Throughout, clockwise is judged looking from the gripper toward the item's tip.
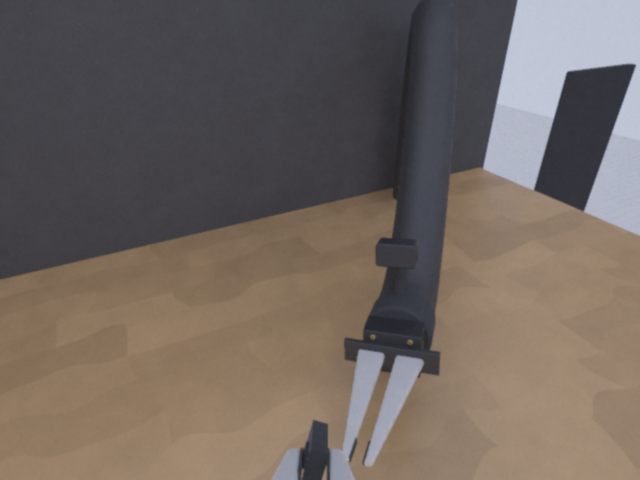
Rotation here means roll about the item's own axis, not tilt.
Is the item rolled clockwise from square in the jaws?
Yes
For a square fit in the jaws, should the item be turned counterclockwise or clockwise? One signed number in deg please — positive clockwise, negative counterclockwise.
-16
